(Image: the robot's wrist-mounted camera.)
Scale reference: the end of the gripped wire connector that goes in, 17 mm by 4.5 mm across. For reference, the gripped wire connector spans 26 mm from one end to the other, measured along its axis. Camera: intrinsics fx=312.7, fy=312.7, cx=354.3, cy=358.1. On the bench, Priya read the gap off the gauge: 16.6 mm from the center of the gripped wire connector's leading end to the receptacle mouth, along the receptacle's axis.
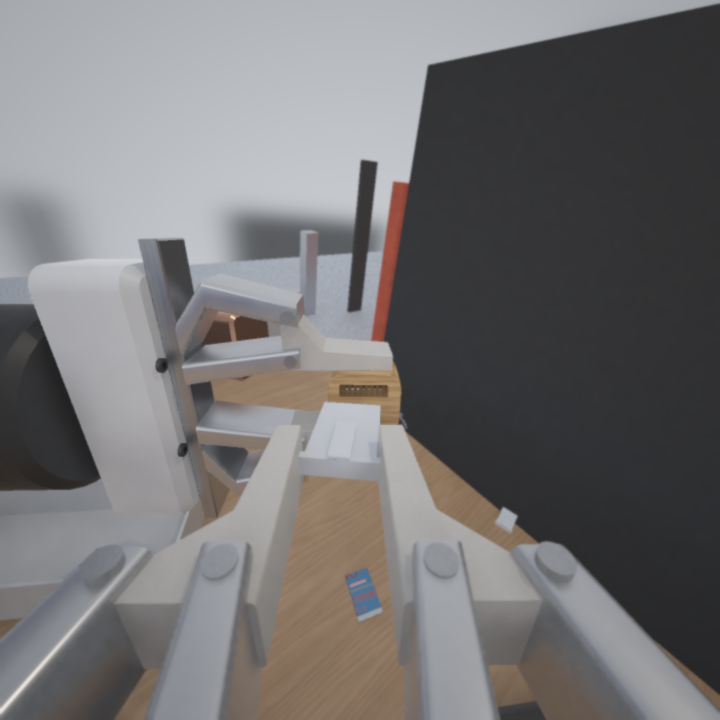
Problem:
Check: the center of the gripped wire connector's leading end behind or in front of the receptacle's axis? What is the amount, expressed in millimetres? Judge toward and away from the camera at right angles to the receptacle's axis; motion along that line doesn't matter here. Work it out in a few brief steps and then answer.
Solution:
Tip at x=352, y=409, receptacle at x=363, y=391
Gap along the axis ≈ 16.6 mm
Pushed straight in, it lands at x=353, y=384
Its miss has a component of 6.2 px toward the viewer
Scale that way ≈ 2.54 px/mm
Offset = 6.2 / 2.54 = 2.4 mm
So: 2.4 mm in front
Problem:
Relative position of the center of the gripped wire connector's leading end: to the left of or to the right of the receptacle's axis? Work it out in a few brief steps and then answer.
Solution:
Tip at x=352, y=409, receptacle at x=363, y=391
Gap along the axis ≈ 16.6 mm
Pushed straight in, it lands at x=353, y=384
Its miss has a component of 10.2 px to the left
Scale that way ≈ 2.85 px/mm
Offset = 10.2 / 2.85 = 3.6 mm
So: Left
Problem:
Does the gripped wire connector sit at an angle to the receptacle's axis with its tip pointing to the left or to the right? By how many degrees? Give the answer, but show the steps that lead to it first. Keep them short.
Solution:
Tip at x=352, y=409
20 mm back along its center line: x=342, y=453
If it were straight, that would be at x=350, y=453
The difference has a component of 7.6 px to the left
At about 4.14 px/mm, that's 7.6 / 4.14 = 1.8 mm
Its tail end leans asin(1.8 / 20) = 5° that way, so its tip points to the right
So: 5° right
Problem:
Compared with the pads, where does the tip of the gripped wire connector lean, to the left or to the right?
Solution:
Right
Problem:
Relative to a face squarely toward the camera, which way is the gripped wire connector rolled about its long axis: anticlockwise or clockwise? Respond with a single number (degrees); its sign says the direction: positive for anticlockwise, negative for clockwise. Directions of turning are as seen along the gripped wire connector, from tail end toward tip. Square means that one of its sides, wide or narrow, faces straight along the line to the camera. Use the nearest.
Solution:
+11
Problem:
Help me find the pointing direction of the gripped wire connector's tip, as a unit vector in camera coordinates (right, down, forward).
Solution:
[0.11, -0.37, 0.92]
